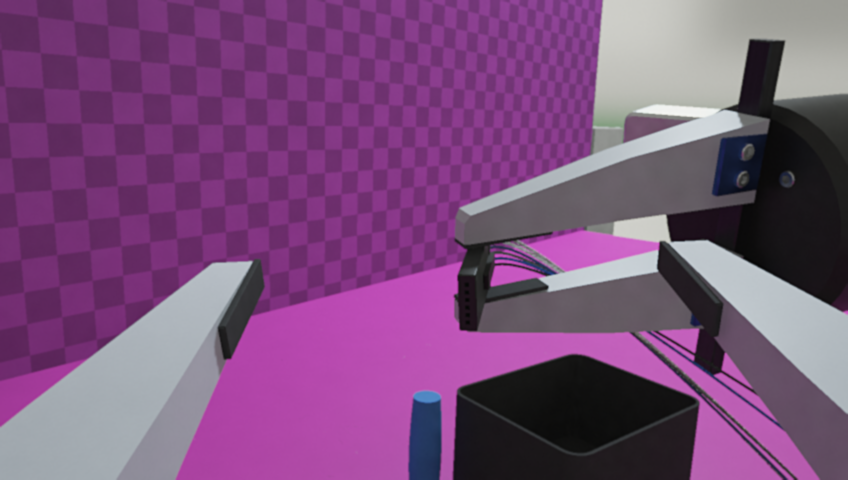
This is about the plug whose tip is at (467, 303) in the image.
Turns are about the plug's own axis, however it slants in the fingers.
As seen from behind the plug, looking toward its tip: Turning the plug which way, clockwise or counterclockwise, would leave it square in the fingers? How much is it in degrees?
3 deg counterclockwise

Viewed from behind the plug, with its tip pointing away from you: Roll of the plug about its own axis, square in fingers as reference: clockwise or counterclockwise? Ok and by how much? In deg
3 deg clockwise
